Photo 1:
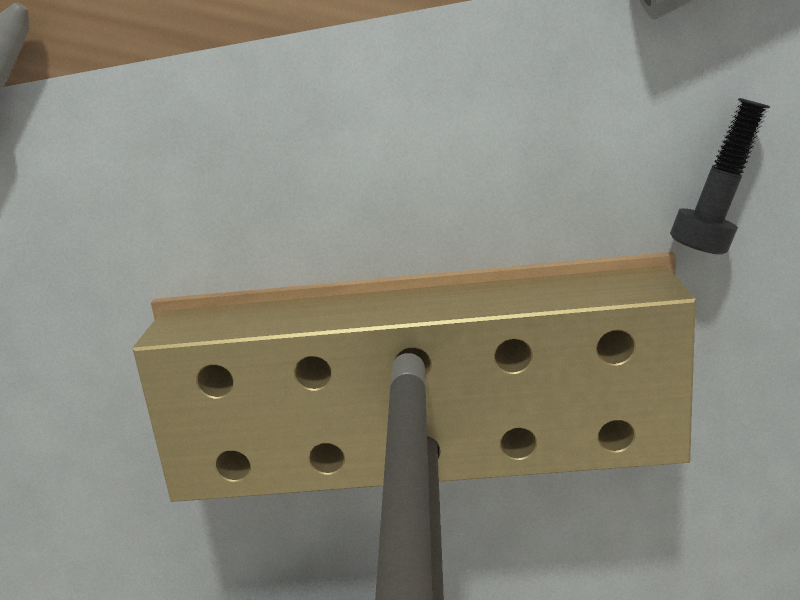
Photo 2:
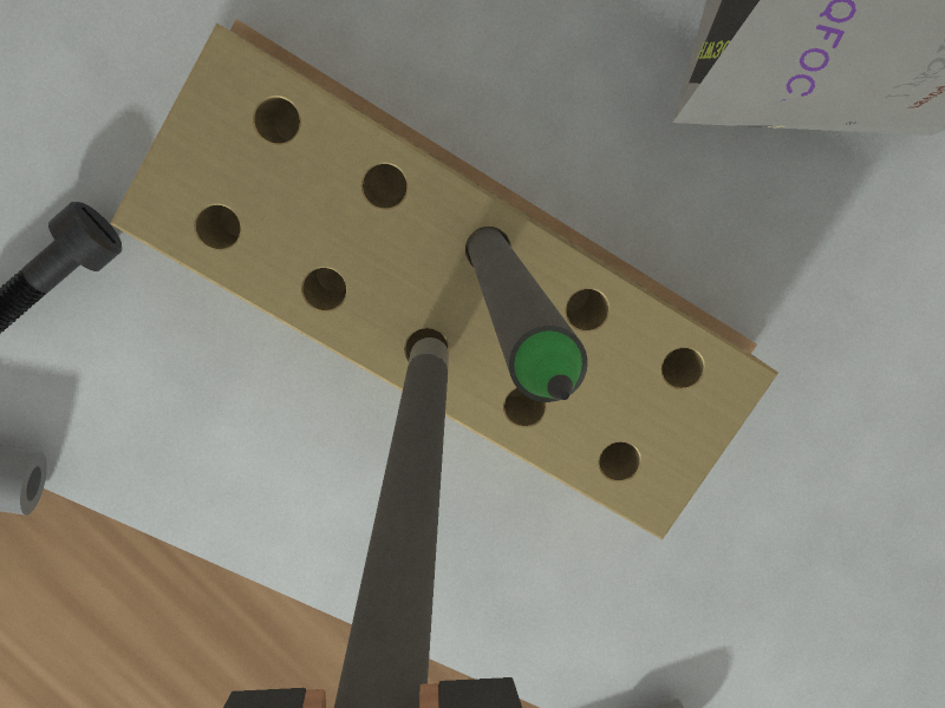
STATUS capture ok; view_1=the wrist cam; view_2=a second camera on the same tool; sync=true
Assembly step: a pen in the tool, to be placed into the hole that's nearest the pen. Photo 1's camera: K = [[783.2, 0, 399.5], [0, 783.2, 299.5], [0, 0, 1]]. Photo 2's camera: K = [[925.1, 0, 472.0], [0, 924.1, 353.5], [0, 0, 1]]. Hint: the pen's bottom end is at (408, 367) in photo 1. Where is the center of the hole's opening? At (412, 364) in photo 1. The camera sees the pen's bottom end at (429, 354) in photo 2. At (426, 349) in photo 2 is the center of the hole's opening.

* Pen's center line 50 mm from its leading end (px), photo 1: (406, 470)
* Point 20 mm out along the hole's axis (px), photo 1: (411, 403)
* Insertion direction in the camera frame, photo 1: [0.02, -0.36, 0.93]
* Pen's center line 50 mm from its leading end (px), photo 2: (418, 437)
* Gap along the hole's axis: 2 mm
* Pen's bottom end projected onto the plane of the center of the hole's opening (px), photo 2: (429, 352)
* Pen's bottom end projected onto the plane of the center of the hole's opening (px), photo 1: (408, 363)

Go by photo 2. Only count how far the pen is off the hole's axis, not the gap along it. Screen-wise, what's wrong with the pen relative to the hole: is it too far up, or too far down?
It's too far down on the screen.

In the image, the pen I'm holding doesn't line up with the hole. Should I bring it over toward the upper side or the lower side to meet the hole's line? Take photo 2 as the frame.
upper

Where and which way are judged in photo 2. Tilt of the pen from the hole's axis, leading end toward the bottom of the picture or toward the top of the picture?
Up

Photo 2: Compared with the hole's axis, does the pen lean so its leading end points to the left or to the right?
Right

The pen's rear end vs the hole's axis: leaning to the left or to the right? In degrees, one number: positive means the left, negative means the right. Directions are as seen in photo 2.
2

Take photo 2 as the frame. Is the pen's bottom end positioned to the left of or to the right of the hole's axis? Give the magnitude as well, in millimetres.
Right, 1 mm
